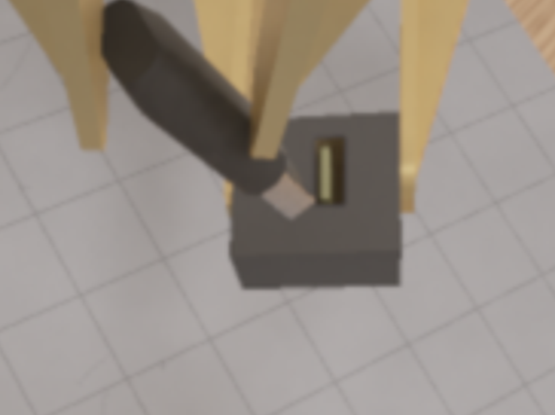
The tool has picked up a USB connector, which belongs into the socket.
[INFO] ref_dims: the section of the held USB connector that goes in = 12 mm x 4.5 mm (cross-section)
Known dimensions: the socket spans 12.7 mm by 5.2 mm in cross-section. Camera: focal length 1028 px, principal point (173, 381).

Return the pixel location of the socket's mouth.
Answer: (330, 171)

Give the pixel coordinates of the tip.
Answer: (284, 180)

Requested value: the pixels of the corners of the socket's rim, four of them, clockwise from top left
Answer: (315, 138), (345, 137), (345, 203), (315, 205)

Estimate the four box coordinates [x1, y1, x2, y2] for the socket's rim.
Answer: [315, 137, 345, 205]

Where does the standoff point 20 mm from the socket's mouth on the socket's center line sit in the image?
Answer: (324, 116)

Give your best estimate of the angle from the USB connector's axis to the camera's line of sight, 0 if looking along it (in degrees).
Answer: 32.0°

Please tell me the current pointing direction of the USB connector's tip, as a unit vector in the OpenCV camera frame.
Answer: [0.49, 0.18, 0.85]

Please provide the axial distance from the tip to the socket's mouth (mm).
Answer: 28.9 mm

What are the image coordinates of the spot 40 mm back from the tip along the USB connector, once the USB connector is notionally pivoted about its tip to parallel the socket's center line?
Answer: (251, 26)

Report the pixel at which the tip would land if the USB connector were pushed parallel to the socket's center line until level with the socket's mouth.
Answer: (299, 251)

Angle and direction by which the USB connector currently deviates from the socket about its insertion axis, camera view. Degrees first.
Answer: 30.0° counterclockwise

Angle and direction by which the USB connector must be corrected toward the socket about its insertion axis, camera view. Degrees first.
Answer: 30.0° clockwise

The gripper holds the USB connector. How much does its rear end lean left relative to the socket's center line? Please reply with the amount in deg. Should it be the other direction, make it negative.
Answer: 18.3

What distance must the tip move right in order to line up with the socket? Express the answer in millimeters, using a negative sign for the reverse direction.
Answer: 7.4

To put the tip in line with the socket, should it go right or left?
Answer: Right

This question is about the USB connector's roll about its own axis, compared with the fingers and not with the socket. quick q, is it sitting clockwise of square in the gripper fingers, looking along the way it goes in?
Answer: no

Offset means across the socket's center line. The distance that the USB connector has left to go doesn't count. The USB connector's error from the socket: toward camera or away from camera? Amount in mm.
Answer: Toward camera, 13.9 mm.

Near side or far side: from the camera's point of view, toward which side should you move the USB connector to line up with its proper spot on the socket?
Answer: Far side

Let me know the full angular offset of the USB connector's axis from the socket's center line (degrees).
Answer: 18.3°
